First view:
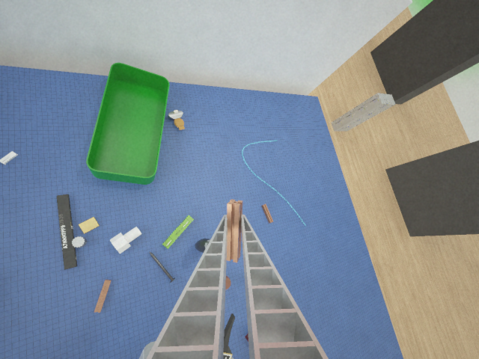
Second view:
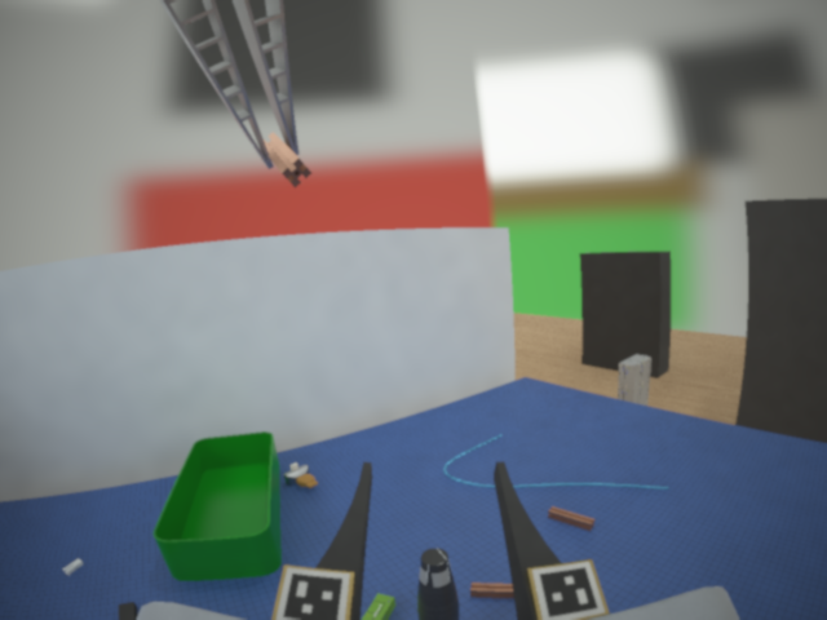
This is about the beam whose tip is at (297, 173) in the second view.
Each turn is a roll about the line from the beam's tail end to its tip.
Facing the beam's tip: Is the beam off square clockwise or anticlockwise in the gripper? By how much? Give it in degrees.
18° anticlockwise
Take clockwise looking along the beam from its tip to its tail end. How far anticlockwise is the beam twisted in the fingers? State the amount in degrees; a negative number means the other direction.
18
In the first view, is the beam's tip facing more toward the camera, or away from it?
away
